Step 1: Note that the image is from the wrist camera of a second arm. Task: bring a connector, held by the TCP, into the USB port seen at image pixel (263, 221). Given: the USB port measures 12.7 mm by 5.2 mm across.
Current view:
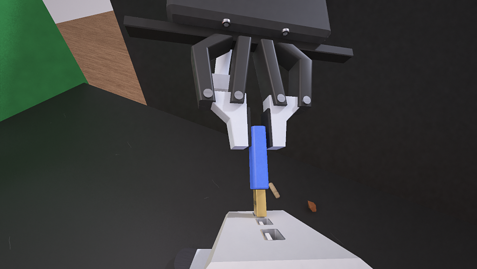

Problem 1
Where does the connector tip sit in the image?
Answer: (260, 215)
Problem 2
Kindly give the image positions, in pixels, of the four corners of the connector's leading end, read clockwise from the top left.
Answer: (253, 213), (262, 213), (266, 216), (256, 216)
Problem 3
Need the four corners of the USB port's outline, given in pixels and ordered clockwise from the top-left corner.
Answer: (256, 219), (267, 218), (272, 224), (258, 225)
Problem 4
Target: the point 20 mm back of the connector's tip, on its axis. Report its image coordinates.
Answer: (258, 172)
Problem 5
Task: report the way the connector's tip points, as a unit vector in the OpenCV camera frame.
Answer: [0.01, 0.96, -0.28]
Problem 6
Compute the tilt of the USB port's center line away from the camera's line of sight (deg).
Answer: 80
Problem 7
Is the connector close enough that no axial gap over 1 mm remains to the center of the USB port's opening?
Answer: yes
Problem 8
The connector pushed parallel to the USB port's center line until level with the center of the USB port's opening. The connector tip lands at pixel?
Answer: (260, 216)
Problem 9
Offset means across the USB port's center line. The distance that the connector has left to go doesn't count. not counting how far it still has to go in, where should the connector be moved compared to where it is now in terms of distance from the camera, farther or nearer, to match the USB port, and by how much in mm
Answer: nearer, 13.9 mm
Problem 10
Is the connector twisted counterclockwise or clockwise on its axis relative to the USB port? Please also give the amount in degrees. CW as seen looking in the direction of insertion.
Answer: 2° counterclockwise
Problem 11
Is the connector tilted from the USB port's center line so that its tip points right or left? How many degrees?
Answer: 0°
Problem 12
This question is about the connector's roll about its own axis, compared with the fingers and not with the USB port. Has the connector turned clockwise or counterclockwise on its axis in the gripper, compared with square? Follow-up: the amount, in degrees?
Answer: 11° clockwise
